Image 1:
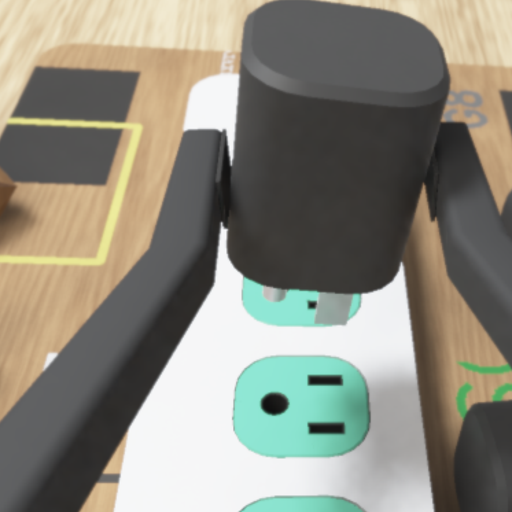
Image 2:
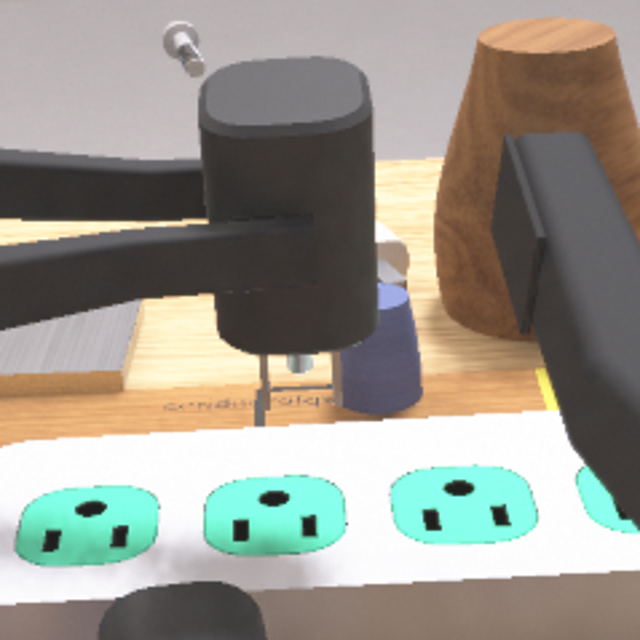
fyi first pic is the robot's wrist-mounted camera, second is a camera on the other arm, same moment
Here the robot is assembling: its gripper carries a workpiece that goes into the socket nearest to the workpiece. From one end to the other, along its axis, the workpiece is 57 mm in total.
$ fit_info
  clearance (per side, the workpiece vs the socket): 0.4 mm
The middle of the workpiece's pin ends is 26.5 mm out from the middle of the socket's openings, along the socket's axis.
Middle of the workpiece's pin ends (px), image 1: (303, 297)
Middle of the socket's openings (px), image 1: (302, 403)
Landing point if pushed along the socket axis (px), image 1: (300, 379)
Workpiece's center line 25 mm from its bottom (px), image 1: (320, 202)
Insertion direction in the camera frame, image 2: [0.07, 0.89, 0.44]
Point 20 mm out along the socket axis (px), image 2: (268, 420)
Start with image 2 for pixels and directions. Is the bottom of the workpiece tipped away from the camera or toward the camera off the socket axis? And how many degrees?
5° away
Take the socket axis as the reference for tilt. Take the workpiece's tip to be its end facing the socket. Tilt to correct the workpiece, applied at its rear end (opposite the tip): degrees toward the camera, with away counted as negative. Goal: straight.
-5°
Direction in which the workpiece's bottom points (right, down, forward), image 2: [0.07, 0.85, 0.52]
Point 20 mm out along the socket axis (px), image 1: (304, 343)
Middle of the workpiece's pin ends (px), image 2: (301, 385)
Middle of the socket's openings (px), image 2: (274, 514)
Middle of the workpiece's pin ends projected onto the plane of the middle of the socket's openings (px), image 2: (308, 511)
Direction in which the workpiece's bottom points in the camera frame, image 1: [-0.18, 0.73, 0.67]
